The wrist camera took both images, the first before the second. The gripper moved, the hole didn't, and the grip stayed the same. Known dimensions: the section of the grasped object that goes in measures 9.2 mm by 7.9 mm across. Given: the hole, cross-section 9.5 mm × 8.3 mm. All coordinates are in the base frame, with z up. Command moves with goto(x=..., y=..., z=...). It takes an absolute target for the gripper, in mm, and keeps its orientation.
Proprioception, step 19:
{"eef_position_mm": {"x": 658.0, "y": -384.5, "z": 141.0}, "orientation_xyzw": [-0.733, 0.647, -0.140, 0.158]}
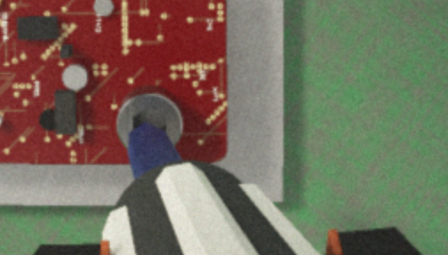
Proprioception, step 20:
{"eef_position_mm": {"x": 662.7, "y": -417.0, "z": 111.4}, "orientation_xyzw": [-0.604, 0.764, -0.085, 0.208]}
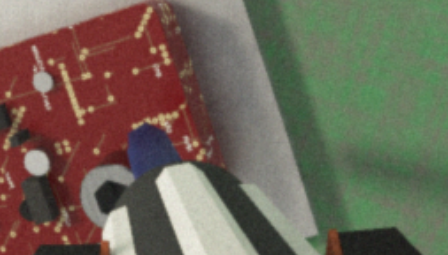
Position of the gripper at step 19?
{"x": 658.0, "y": -384.5, "z": 141.0}

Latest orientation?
[-0.604, 0.764, -0.085, 0.208]
